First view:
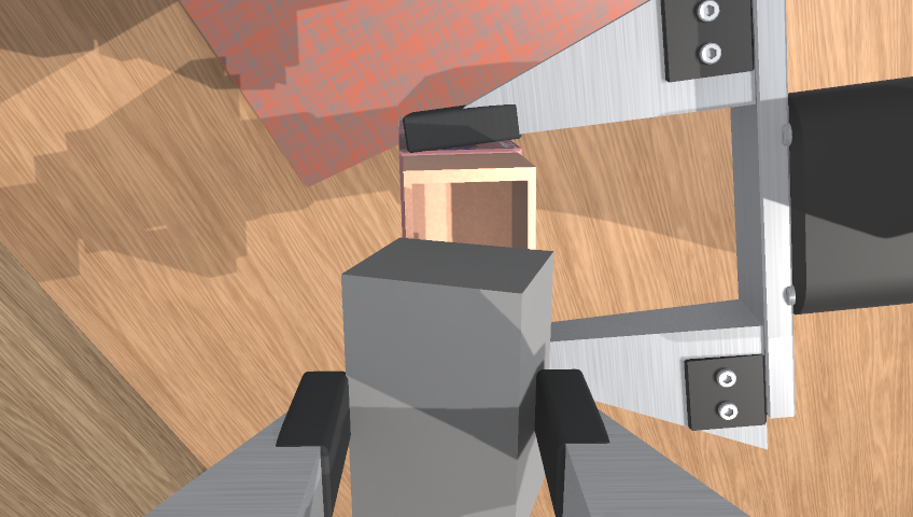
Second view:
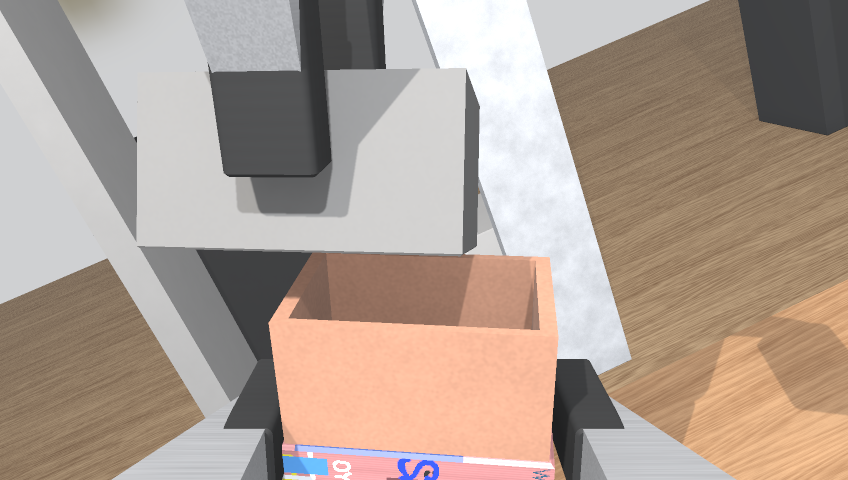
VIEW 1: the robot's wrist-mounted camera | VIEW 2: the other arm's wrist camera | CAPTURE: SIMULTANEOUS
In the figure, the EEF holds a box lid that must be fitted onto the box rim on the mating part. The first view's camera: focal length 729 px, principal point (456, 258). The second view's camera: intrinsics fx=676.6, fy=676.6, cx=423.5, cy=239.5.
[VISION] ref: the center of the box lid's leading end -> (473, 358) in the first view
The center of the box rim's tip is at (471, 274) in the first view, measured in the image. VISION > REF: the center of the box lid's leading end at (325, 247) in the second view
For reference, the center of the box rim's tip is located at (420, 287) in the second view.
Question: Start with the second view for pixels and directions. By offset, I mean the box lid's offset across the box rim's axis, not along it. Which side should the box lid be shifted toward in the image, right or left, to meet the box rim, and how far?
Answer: Right, 14.8 mm
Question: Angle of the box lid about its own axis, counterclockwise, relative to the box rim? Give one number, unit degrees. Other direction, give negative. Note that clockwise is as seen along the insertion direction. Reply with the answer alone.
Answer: -1
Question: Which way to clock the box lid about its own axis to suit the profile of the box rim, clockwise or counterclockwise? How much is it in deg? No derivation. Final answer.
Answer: 1° counterclockwise
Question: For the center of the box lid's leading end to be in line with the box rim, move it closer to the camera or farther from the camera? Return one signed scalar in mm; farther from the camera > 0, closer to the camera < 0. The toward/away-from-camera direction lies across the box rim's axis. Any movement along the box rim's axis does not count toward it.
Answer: -3.6
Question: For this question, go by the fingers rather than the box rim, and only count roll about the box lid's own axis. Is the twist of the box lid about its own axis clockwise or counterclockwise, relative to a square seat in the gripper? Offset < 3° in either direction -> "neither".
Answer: neither
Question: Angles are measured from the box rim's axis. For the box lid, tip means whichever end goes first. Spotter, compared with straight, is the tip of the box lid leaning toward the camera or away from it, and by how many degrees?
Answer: Toward the camera, 22°
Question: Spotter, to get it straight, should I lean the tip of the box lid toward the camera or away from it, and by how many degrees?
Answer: Away from the camera, 22°
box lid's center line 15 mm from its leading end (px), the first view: (448, 391)
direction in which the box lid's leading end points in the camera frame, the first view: [0.32, -0.27, 0.91]
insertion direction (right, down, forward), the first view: [-0.07, -0.26, 0.96]
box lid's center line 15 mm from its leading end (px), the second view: (326, 153)
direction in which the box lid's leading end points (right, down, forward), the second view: [-0.02, 1.00, 0.03]
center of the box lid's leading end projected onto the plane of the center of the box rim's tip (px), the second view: (328, 282)
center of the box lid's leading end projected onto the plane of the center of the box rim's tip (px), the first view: (470, 346)
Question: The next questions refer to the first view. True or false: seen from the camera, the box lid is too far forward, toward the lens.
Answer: False
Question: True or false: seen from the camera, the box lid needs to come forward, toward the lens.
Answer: True
